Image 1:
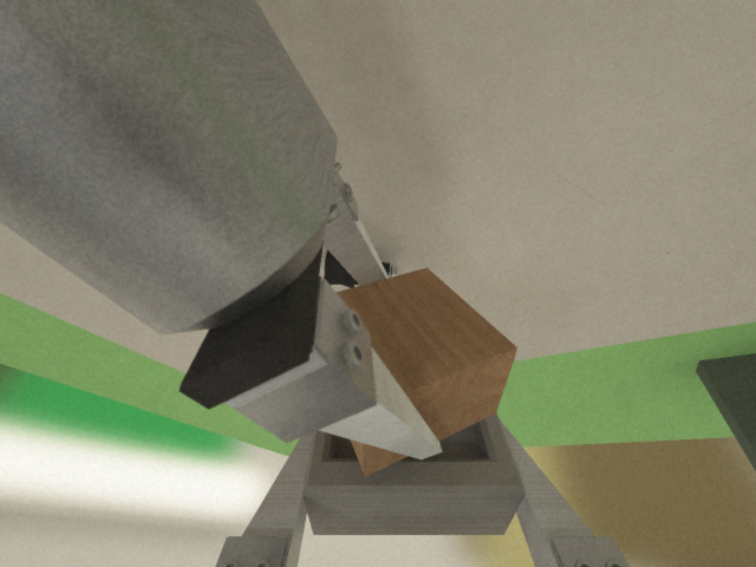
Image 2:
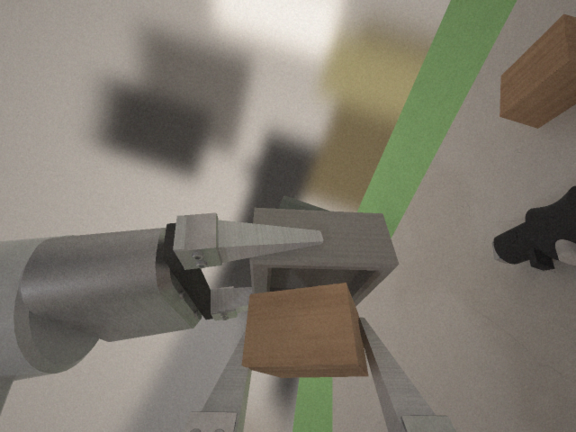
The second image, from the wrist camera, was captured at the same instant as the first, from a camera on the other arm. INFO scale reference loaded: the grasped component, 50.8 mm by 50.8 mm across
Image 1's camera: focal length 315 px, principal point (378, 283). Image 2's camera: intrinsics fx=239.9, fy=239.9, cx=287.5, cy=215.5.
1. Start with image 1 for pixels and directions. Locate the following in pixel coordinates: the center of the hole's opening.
(403, 388)

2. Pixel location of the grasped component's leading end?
(400, 385)

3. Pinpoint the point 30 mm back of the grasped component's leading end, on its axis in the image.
(402, 328)

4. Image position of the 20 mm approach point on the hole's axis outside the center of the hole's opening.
(406, 355)

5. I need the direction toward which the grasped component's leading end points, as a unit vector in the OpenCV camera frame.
[0.02, 0.82, 0.57]

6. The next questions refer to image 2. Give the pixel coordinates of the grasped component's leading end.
(308, 304)

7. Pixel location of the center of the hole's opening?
(316, 290)

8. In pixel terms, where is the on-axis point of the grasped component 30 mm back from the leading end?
(311, 364)

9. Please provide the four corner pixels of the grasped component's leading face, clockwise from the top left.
(249, 294), (346, 282), (358, 313), (282, 319)

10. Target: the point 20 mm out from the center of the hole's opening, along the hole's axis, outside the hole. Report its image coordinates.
(319, 325)

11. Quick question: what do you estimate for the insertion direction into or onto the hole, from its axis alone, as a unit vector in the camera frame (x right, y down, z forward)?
[-0.01, -0.80, 0.61]

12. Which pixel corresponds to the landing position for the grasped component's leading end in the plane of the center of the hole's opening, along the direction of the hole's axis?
(307, 288)

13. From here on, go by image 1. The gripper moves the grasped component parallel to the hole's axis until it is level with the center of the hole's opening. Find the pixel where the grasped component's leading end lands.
(399, 400)

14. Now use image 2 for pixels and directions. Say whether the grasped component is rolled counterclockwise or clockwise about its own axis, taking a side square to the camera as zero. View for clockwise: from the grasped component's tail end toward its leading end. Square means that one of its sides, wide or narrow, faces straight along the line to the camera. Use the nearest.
counterclockwise

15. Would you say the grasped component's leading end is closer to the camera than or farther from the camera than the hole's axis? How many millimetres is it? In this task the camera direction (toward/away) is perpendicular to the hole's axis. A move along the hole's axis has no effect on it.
closer, 3.3 mm

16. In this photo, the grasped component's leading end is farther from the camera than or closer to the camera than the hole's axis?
closer

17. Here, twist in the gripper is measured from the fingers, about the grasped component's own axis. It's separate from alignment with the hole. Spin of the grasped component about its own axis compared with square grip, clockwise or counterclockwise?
counterclockwise

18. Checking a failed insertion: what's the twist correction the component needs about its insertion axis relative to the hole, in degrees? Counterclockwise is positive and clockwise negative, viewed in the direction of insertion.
-25°

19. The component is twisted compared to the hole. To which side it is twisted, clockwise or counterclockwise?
Counterclockwise

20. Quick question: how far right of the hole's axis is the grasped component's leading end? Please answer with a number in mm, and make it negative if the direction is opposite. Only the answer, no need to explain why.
-5.1

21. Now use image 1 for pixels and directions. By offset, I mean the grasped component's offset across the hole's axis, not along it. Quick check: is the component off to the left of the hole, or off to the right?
It's off to the left.
